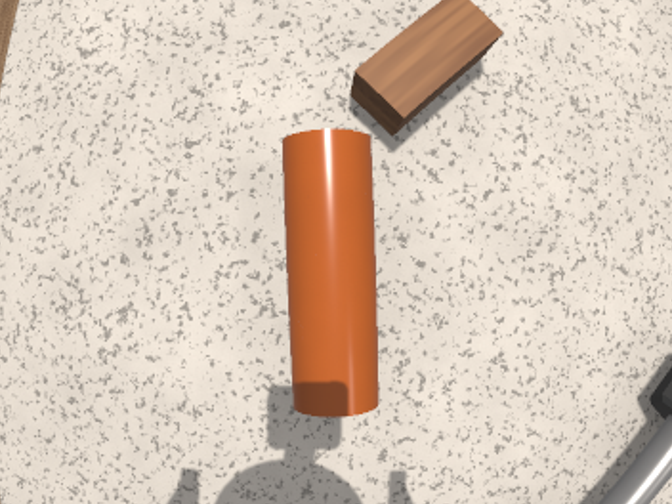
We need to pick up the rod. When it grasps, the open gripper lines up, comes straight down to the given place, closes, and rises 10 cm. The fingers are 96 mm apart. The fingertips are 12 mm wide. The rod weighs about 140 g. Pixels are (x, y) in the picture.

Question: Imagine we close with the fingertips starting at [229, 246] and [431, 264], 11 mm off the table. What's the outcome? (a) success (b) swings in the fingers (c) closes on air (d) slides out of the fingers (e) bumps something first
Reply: a
